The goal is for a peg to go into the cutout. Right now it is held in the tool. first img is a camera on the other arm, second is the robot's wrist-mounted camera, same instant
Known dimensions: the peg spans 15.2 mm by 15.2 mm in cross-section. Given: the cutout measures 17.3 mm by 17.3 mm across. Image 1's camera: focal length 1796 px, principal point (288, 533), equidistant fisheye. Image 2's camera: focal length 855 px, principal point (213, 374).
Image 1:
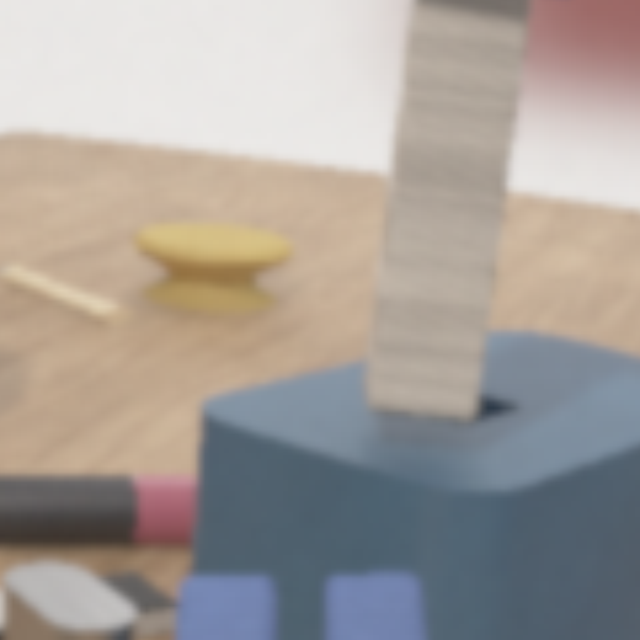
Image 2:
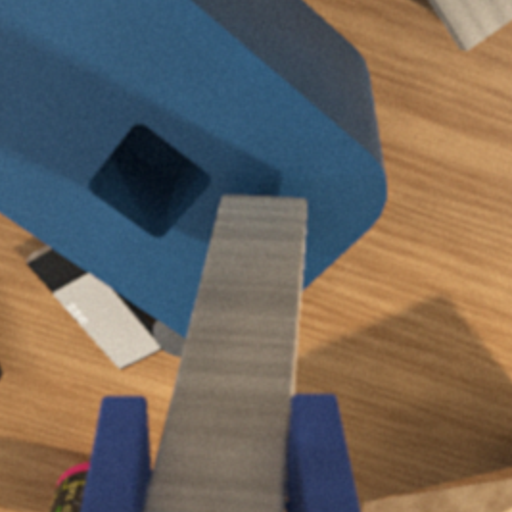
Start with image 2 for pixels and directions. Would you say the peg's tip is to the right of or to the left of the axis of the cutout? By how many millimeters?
22 mm right

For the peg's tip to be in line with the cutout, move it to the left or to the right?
Left

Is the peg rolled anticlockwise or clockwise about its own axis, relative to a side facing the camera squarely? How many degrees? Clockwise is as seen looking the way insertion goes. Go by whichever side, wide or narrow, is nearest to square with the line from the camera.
7° anticlockwise

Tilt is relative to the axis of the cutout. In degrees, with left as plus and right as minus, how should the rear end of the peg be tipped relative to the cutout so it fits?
-3°

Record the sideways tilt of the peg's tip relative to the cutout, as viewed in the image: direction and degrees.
Right, 3°

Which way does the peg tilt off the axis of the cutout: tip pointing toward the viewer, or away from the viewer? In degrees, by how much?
1° away

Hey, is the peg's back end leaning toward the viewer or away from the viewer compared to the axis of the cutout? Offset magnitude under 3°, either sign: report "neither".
neither

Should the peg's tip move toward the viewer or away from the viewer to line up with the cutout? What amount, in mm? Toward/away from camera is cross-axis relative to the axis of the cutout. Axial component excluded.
3 mm toward

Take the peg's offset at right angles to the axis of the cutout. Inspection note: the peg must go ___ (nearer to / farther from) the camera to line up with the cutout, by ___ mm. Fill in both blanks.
Nearer to, 3 mm
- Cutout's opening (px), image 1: (448, 402)
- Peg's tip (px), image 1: (416, 407)
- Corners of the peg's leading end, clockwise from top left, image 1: (368, 392), (458, 402), (467, 424), (372, 413)
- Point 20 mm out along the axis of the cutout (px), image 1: (462, 275)
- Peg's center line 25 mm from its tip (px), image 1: (439, 233)
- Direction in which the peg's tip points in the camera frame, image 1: [-0.11, 0.95, 0.30]
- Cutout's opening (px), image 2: (149, 183)
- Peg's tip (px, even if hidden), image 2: (263, 232)
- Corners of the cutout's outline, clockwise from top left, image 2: (137, 119), (215, 178), (159, 241), (84, 187)
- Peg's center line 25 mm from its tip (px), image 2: (251, 307)
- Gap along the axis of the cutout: 5 mm
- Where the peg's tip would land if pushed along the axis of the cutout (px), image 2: (264, 219)
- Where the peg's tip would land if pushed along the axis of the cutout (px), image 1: (413, 439)

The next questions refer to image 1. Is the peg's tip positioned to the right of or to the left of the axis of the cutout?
Left

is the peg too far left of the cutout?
yes

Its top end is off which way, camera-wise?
Away from the camera.

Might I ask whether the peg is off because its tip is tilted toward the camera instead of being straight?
Yes
